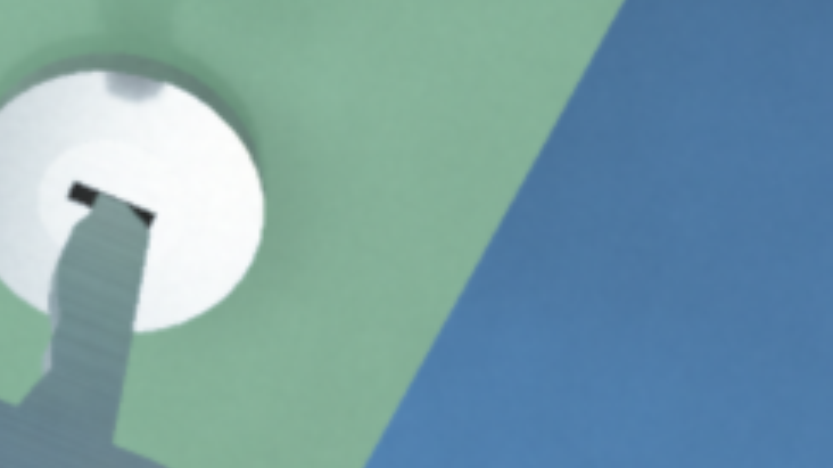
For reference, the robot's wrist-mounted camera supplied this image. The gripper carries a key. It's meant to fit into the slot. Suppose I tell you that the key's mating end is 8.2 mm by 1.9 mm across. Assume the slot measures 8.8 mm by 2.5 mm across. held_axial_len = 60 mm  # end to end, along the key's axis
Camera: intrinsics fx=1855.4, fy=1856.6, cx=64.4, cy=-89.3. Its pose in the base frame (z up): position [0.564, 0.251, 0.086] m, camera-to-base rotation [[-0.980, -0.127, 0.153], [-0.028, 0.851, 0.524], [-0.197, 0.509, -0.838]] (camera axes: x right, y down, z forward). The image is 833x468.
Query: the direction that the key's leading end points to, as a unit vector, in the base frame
[0.05, 0.16, -0.99]

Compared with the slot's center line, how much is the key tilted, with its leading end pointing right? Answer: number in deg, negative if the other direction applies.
0

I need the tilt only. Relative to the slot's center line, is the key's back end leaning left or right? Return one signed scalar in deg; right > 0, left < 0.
0

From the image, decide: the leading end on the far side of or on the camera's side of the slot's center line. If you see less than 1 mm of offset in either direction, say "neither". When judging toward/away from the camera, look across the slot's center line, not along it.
Camera's side

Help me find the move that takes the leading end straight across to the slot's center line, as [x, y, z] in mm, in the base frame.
[0.6, 6.5, 1.1]

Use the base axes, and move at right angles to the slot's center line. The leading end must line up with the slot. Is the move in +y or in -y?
+y
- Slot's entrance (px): (111, 205)
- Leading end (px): (108, 206)
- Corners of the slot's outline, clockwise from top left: (73, 178), (159, 212), (149, 233), (64, 199)
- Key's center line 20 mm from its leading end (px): (78, 338)
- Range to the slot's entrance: 17.9 cm
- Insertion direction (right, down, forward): [0.14, -0.38, 0.92]
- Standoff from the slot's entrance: 11.0 mm
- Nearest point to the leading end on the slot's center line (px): (97, 269)
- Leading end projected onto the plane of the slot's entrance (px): (122, 146)
